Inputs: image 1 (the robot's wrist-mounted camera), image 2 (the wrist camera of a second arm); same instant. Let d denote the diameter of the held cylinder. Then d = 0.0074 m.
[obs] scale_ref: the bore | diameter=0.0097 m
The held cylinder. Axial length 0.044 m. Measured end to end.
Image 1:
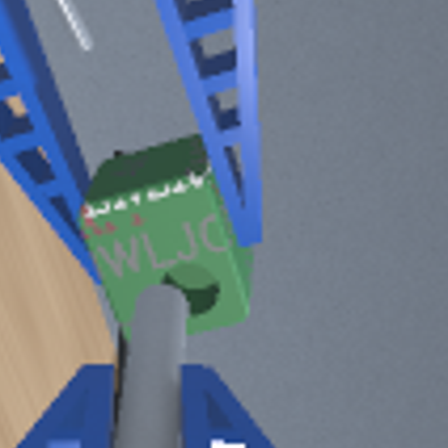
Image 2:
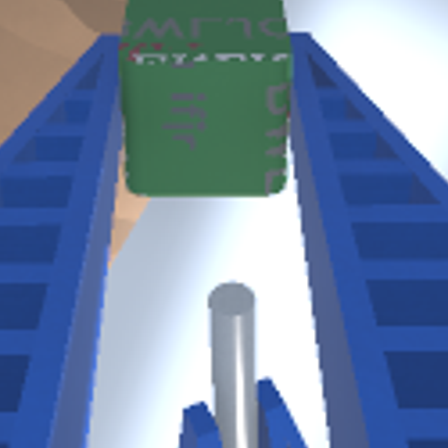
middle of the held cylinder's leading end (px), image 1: (161, 306)
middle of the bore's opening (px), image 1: (189, 290)
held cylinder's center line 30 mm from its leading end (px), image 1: (147, 433)
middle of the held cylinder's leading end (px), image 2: (232, 298)
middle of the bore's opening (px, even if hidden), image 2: (223, 128)
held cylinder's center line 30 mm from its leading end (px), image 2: (235, 428)
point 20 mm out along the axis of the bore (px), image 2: (223, 235)
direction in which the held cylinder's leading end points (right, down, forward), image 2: [-0.04, -0.87, -0.50]
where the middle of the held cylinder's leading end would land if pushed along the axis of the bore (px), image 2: (233, 162)
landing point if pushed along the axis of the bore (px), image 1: (178, 235)

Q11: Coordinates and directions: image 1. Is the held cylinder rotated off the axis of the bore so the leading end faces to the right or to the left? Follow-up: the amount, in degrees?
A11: left, 3°

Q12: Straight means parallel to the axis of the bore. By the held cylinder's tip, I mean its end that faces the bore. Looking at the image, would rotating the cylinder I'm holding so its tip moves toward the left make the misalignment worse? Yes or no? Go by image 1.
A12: Yes

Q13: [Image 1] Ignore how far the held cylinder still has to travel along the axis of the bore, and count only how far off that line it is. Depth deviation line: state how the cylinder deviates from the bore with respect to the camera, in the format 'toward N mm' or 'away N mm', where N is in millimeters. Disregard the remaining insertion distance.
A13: toward 9.1 mm

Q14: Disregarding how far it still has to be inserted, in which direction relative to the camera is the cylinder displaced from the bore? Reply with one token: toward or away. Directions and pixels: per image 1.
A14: toward

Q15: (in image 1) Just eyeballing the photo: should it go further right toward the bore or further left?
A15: It should go further right.

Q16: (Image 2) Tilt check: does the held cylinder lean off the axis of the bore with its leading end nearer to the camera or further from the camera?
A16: nearer

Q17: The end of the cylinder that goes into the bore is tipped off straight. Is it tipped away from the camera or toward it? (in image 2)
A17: toward
